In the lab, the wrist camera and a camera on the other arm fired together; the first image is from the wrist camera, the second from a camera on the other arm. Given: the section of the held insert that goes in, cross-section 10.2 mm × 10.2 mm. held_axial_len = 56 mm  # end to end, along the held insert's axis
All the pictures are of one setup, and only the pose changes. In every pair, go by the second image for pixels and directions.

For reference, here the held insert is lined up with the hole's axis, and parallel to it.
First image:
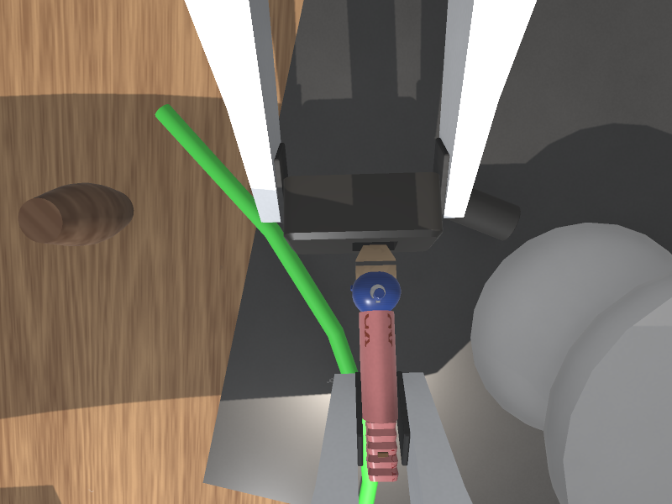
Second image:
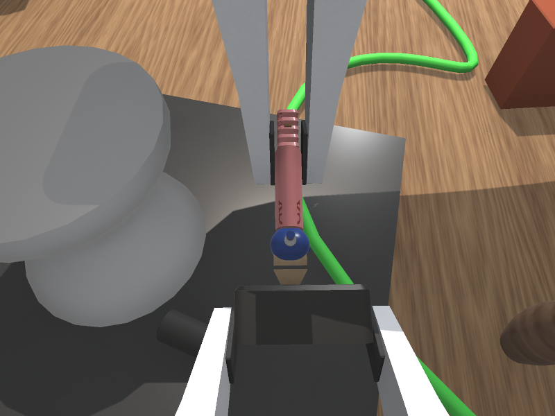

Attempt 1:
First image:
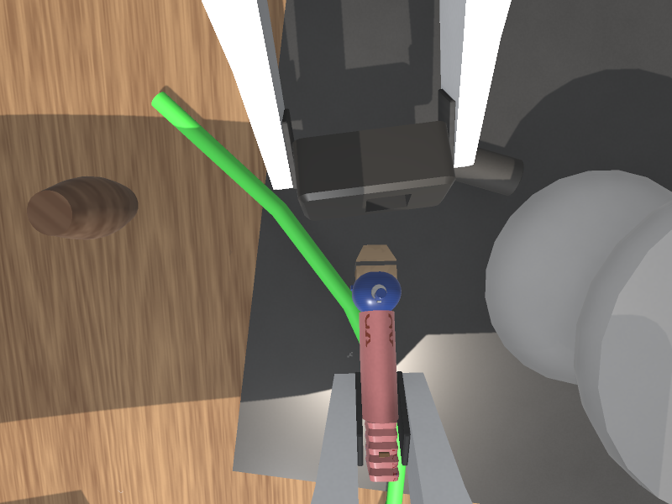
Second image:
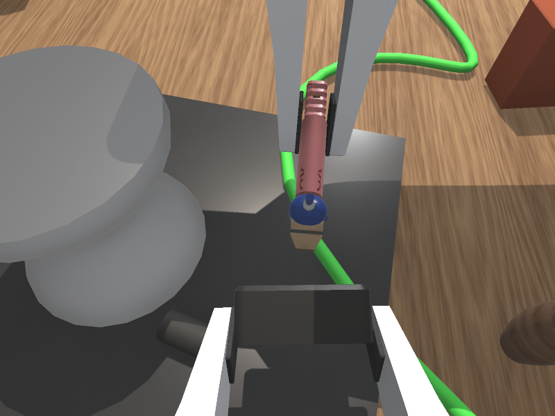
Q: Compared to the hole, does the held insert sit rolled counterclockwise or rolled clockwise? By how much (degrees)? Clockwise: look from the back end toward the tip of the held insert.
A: 2° clockwise

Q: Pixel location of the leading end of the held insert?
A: [304, 249]

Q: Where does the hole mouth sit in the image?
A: [290, 285]

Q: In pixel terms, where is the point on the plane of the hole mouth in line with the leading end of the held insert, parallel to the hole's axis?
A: [305, 284]

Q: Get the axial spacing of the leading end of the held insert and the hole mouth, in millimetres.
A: 11.1

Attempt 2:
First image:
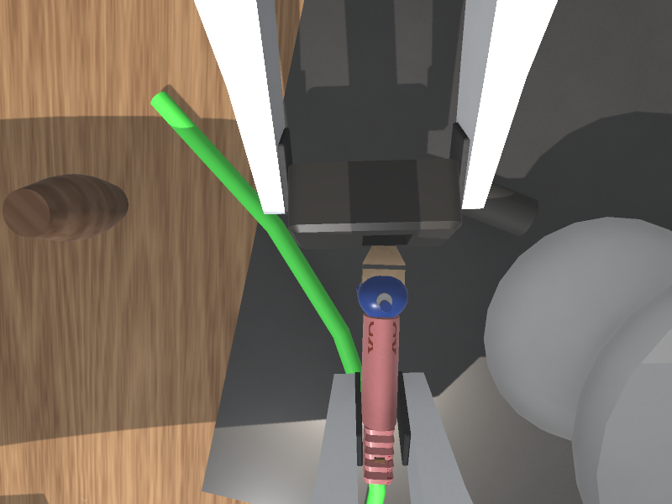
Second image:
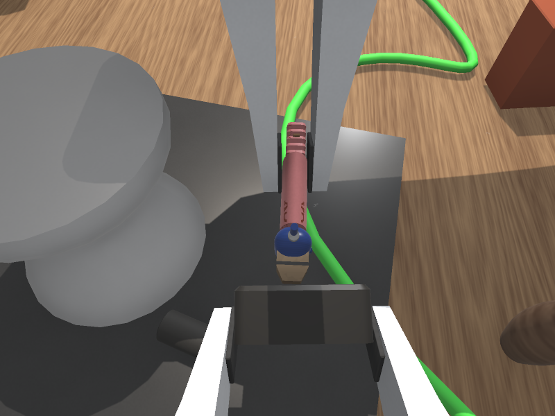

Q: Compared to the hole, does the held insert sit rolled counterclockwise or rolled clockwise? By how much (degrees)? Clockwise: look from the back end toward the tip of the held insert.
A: 0°

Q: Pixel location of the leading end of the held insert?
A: [291, 282]

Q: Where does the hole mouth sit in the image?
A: [290, 285]

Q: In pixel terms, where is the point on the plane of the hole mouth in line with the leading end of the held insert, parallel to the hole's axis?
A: [291, 285]

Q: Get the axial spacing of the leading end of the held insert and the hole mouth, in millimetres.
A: 0.8

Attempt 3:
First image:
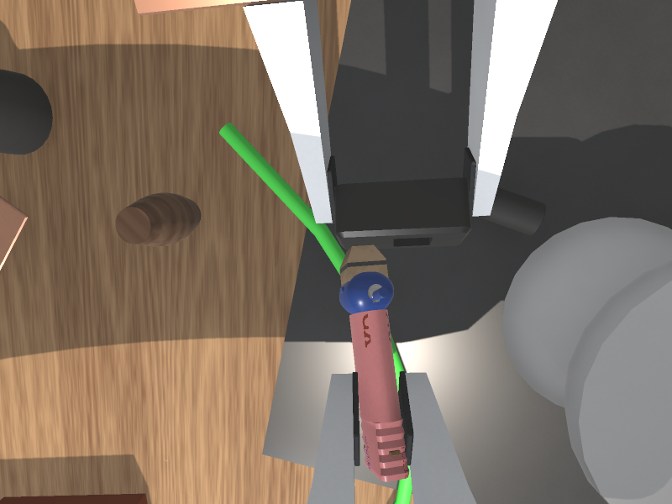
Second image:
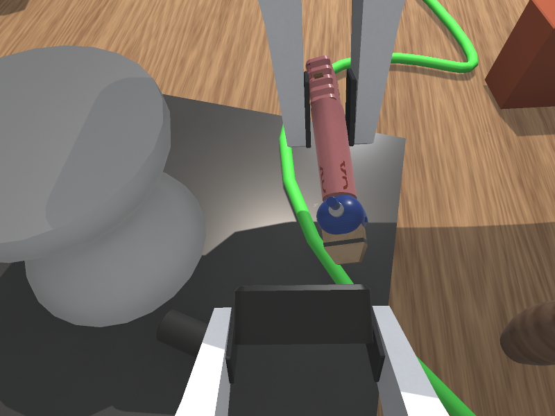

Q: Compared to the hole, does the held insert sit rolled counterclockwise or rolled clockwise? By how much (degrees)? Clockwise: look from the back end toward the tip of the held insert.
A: 18° clockwise

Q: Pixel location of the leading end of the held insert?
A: [348, 263]

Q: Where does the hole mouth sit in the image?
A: [290, 285]

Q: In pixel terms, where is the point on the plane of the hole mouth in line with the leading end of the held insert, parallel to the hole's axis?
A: [349, 284]

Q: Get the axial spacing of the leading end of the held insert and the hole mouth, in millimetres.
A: 5.5

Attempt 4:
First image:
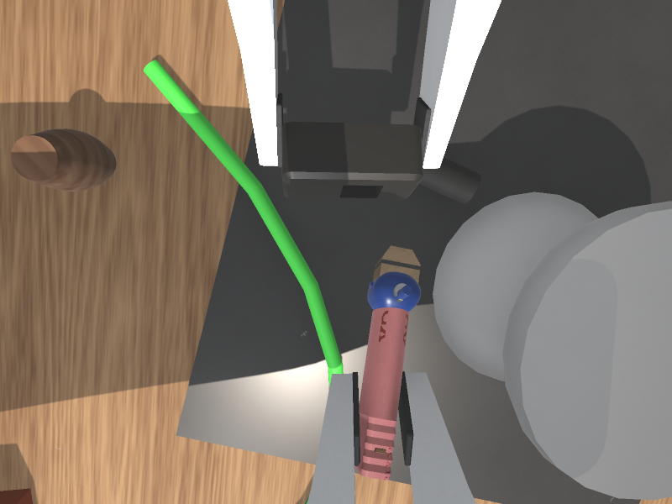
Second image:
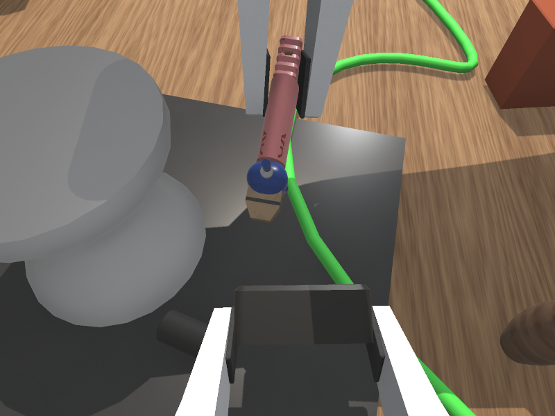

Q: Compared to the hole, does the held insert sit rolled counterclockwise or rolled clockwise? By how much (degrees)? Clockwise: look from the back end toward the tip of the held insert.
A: 1° clockwise

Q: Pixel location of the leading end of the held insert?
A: [260, 220]

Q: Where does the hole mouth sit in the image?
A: [290, 285]

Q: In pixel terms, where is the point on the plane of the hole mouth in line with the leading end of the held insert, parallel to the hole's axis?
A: [261, 285]

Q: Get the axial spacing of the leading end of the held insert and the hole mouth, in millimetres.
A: 19.4
